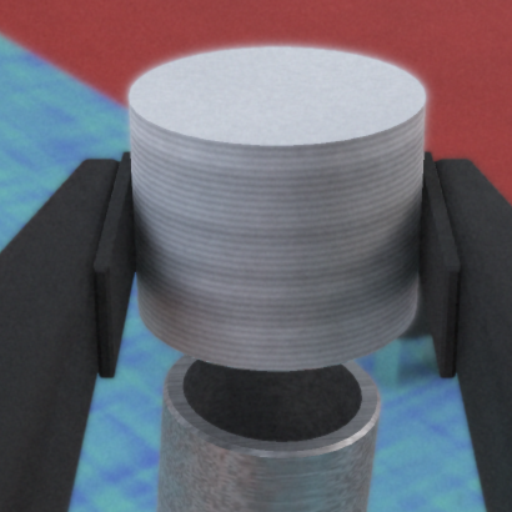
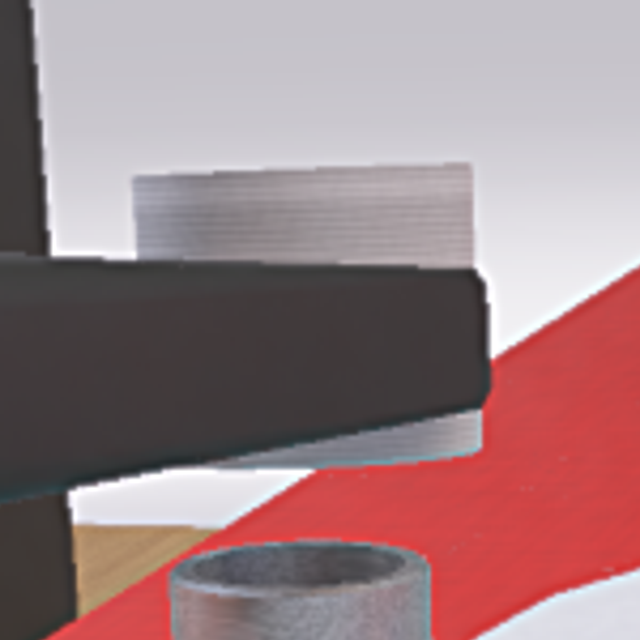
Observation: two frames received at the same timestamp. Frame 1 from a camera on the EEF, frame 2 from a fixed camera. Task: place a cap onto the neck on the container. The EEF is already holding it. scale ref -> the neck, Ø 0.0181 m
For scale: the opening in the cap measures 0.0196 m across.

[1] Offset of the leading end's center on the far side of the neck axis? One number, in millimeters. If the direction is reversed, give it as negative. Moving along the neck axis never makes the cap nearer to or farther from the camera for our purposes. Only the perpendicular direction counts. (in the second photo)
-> +1.4
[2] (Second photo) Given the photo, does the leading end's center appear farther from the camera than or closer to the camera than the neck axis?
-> farther
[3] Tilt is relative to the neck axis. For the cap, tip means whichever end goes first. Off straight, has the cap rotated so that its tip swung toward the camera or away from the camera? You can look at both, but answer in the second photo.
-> Toward the camera
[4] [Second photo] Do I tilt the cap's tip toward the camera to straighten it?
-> No.
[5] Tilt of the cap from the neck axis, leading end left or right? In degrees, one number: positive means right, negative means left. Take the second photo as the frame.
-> +1
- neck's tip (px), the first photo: (272, 388)
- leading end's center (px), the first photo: (277, 303)
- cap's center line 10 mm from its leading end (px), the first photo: (277, 190)
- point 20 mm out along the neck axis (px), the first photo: (292, 170)
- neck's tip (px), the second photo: (299, 564)
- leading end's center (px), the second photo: (316, 456)
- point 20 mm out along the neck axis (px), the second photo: (284, 257)
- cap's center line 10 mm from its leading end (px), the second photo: (308, 301)
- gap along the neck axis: 7.0 mm
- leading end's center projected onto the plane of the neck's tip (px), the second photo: (321, 559)
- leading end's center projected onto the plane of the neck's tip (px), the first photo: (270, 374)
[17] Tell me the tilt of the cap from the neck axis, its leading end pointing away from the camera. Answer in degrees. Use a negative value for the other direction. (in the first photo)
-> -3
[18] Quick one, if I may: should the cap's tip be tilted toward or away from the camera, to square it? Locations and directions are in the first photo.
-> Away
